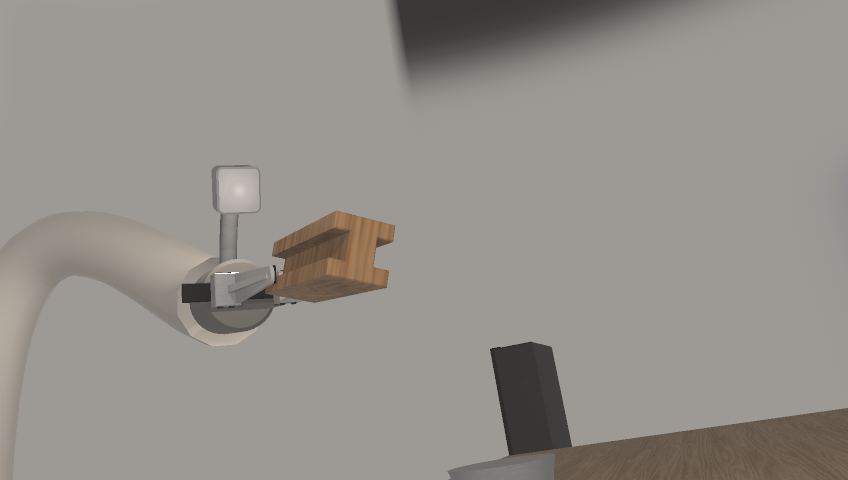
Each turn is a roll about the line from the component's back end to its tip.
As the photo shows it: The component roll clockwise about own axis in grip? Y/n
yes
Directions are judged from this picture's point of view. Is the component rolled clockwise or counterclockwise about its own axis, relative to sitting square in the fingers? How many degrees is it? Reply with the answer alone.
clockwise, 13.3°
